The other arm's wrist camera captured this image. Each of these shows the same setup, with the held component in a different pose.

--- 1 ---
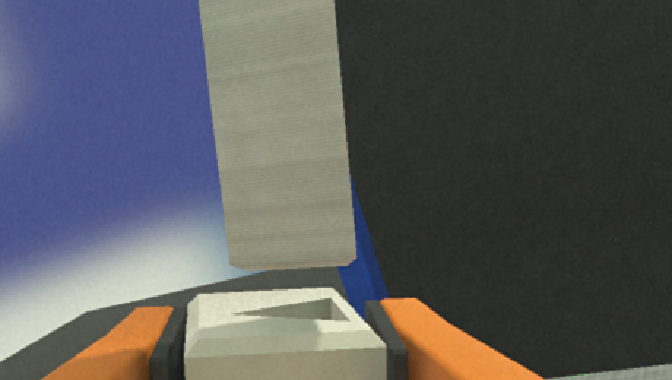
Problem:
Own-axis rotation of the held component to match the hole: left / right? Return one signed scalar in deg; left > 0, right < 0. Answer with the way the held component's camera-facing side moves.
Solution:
0
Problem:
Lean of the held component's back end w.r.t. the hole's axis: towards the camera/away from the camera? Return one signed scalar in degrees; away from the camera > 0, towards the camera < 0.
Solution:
2
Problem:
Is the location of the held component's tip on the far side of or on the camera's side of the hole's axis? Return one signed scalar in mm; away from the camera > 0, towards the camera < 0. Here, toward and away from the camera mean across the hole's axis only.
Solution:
-6
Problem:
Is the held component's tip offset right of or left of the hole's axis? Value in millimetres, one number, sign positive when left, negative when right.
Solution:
-1
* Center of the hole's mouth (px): (302, 310)
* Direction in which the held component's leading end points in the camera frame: [0.11, 0.97, 0.20]

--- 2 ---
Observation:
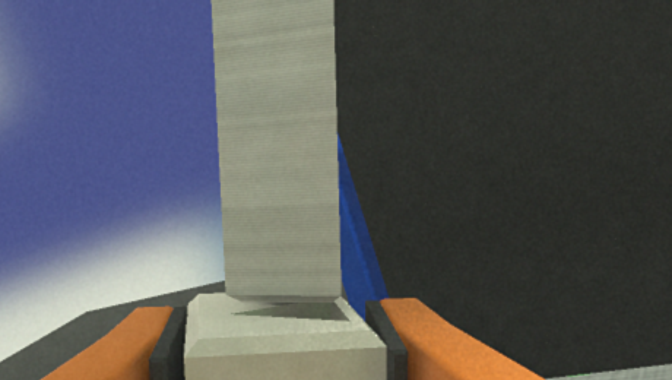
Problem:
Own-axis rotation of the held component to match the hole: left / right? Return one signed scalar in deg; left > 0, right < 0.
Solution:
0
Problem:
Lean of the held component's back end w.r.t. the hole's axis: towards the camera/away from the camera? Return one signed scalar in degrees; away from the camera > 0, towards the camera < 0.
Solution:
4
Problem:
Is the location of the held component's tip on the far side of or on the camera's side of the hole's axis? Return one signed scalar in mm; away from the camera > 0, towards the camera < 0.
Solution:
4
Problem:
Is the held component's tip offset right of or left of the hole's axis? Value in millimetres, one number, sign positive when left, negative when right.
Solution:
1
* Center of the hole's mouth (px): (302, 310)
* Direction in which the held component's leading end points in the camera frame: [0.04, 0.99, 0.17]

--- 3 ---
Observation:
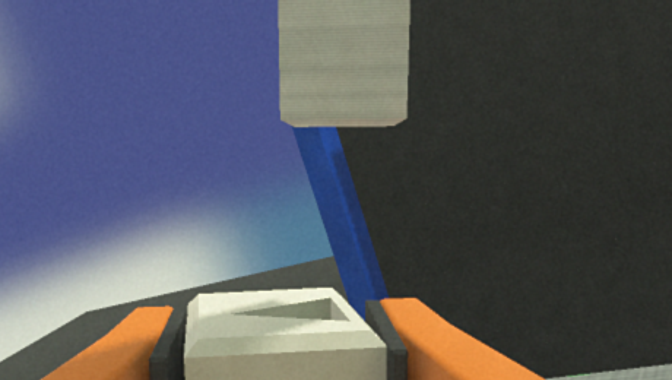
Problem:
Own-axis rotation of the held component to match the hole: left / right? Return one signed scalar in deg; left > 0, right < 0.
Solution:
15
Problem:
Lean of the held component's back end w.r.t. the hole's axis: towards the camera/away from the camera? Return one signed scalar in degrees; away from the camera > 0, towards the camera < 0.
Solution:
-6
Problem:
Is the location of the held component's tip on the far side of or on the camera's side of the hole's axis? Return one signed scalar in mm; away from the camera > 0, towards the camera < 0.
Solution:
13
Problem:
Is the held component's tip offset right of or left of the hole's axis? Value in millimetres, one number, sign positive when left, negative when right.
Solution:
-7
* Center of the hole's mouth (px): (302, 310)
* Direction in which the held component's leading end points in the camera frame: [0.03, 0.94, 0.33]
